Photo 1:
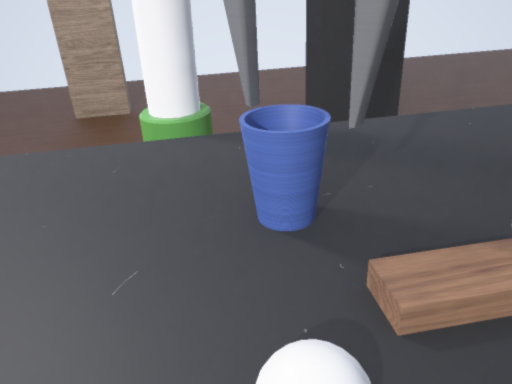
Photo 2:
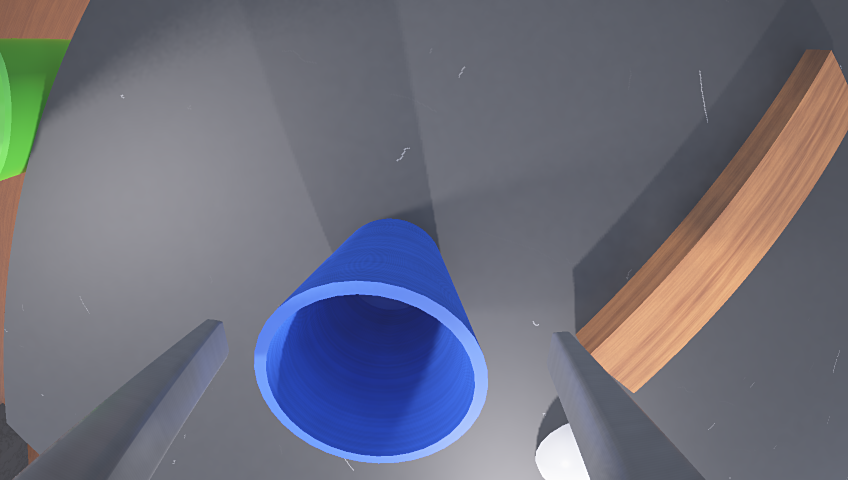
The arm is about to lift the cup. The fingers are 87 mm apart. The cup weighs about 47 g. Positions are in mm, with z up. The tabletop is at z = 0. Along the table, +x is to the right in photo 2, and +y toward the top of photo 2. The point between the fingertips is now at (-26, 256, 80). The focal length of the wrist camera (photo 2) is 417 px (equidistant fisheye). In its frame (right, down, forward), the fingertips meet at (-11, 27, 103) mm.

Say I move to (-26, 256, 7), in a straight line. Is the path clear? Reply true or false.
true
